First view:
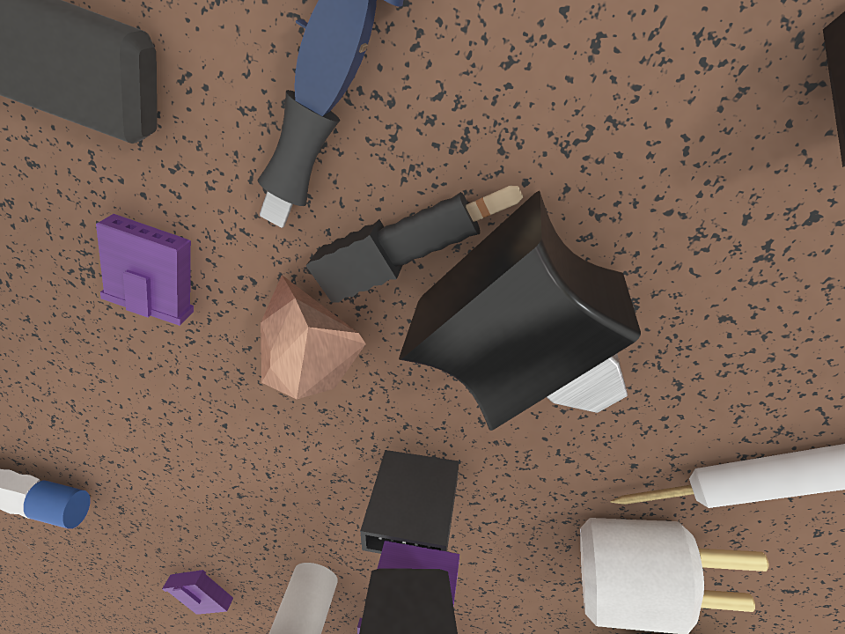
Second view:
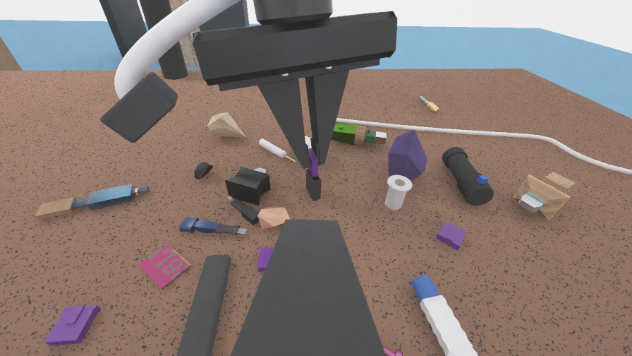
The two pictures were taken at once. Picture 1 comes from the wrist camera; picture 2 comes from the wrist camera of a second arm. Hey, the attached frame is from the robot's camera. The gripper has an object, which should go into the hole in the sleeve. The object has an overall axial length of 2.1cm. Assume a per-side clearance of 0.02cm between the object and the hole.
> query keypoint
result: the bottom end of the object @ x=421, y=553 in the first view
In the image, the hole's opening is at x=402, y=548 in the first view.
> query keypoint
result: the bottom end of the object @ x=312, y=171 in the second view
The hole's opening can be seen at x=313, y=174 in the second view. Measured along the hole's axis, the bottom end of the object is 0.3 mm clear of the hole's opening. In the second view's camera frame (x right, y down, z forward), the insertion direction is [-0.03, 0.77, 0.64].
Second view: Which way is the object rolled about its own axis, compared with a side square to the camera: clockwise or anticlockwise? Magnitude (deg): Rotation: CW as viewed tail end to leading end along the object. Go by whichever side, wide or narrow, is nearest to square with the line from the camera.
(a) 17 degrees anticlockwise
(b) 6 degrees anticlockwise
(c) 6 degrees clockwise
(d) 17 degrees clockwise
a
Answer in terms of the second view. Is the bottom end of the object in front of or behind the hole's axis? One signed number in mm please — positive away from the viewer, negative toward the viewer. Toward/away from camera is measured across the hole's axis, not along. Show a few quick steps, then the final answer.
The second view: leading end at x=312, y=171, hole at x=313, y=174
The first view: leading end at x=421, y=553, hole at x=402, y=548
Let g be the gap along the axis, d the offset away from the second view's camera, and s the offset to the right in the second view
s ≈ -1.4 mm
In the second view it looks 3.1 mm out along the axis: 0.77 g + 0.63 d = 3.1
In the first view it looks 4.6 mm across the axis (right is positive): 0.97 d - 0.23 s = 4.6
Solving: g = 0.4 mm, d = 4.4 mm
Answer: +4.4
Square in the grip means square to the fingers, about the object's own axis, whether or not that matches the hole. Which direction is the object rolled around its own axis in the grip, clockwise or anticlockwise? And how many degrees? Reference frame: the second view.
0 degrees
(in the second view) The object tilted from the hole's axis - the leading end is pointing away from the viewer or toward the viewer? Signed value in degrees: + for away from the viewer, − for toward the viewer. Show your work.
If it were straight, the object would be seen about 51° from end-on
It's seen about 50° from end-on
Its tail end leans 51 - 50 = 1° toward the viewer, so its leading end points away from the viewer
Answer: +1
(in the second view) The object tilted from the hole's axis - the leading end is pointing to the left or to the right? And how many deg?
Right, 4 degrees
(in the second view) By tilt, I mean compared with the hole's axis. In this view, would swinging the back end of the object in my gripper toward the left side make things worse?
Yes
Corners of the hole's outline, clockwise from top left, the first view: x=365, y=534, x=441, y=548, x=440, y=561, x=366, y=548
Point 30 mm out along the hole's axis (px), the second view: x=314, y=148
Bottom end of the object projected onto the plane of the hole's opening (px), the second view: x=312, y=171
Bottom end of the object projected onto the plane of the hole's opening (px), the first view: x=421, y=552
